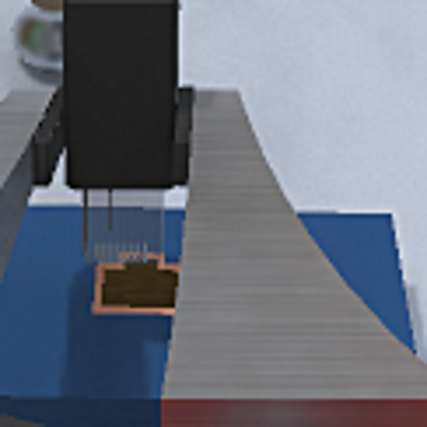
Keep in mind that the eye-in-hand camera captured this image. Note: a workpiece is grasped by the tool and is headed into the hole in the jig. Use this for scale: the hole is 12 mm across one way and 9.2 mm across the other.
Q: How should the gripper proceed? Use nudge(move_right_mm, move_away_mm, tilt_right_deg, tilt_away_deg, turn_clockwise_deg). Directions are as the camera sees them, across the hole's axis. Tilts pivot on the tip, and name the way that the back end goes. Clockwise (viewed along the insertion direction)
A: nudge(2.6, 3.2, 1, -10, -1)
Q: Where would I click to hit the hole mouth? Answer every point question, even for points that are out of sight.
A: x=139, y=288
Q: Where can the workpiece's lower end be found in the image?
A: x=124, y=250
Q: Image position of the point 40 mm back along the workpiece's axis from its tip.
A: x=122, y=13
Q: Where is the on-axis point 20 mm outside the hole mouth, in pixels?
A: x=142, y=197
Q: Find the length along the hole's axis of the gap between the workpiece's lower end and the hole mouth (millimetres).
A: 12 mm
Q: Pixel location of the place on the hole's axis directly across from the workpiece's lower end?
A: x=141, y=232
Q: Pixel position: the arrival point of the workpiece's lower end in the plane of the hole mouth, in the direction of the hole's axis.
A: x=123, y=306
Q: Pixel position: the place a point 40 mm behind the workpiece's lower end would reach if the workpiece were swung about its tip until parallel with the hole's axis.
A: x=127, y=44
